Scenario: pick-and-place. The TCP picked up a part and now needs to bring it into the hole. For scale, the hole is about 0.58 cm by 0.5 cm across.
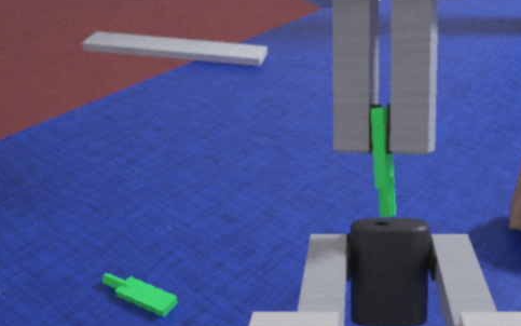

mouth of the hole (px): (381, 223)
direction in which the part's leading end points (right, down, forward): [0.06, 0.98, 0.18]
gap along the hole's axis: 0.0026 m
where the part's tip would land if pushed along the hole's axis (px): (386, 222)
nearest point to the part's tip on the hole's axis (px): (381, 216)
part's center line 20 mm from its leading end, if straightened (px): (387, 158)

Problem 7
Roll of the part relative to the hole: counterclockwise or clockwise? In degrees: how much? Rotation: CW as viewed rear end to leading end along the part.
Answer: Unclear from this view: probably between 37° clockwise and 5° clockwise. A closer look or another angle would help.

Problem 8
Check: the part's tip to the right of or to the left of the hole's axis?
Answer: right

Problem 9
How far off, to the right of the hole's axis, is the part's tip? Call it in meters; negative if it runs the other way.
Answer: +0.0018

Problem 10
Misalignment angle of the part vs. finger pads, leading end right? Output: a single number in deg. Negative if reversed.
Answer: +3
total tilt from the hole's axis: 3°
